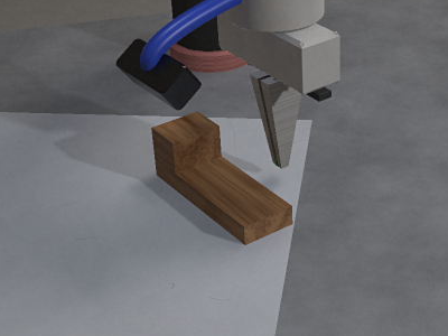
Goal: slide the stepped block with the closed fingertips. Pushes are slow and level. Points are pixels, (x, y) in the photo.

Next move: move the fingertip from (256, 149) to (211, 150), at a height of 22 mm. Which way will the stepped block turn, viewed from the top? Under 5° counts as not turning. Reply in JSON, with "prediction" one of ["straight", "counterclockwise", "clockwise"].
{"prediction": "counterclockwise"}
